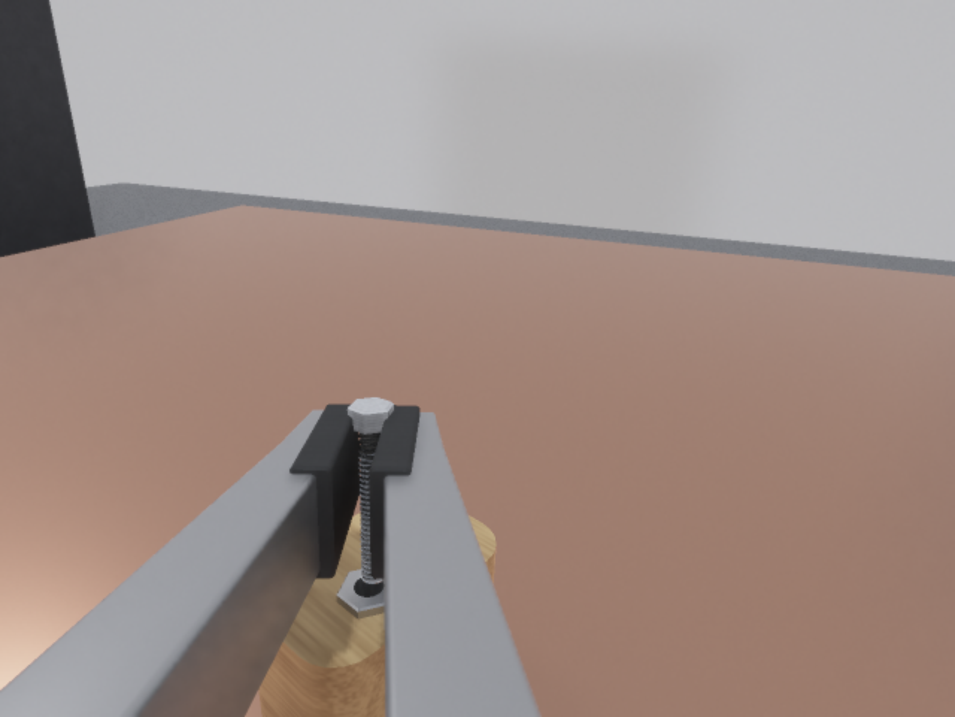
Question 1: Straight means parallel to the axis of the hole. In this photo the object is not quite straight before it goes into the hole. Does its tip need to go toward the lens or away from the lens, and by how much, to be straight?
Away from the lens, 7°

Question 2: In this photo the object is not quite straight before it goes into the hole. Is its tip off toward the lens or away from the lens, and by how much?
Toward the lens, 7°

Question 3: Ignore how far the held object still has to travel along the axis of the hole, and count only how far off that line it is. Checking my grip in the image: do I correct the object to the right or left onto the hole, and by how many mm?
Left, 0.9 mm

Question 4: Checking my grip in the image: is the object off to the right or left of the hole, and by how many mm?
Right, 0.9 mm

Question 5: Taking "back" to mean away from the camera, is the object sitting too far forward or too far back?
too far back
